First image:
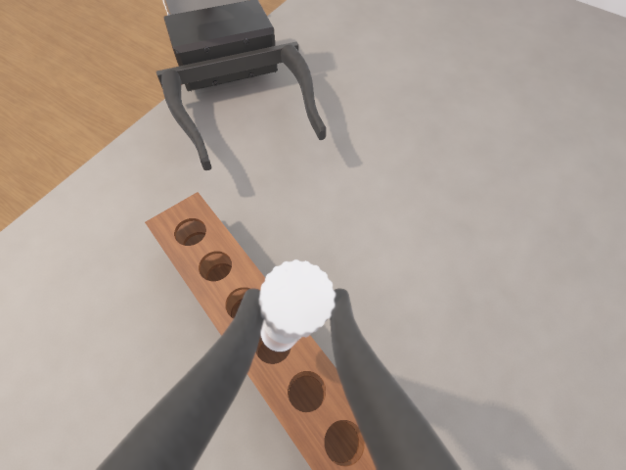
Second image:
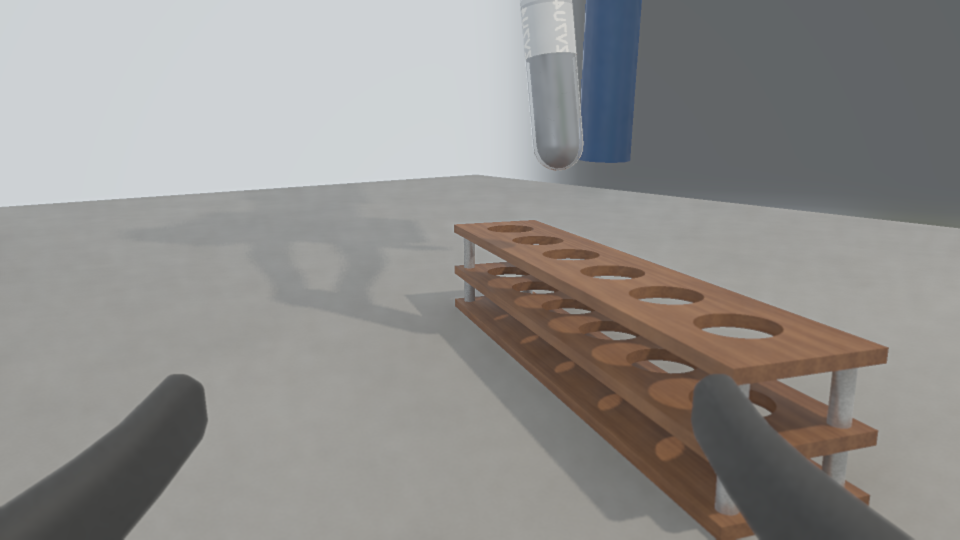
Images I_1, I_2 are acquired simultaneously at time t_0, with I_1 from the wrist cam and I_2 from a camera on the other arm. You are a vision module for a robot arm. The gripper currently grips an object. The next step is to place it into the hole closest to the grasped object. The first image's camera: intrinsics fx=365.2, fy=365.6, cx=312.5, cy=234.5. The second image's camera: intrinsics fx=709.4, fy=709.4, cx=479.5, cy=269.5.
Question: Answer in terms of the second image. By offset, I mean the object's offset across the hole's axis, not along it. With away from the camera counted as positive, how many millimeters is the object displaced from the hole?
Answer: 2 mm
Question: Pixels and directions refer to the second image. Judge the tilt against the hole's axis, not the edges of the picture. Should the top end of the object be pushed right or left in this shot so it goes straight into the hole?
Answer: Right.
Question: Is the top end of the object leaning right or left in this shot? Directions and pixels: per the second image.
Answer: Left.
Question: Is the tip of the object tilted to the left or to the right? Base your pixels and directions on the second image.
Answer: The tip is tilted to the right.
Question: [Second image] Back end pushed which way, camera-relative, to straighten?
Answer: Toward the camera.
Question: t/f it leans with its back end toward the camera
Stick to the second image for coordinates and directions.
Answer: false
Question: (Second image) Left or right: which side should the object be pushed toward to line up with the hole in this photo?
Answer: right
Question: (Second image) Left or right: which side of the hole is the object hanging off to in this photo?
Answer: left
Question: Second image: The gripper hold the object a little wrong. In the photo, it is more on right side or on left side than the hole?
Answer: Left side
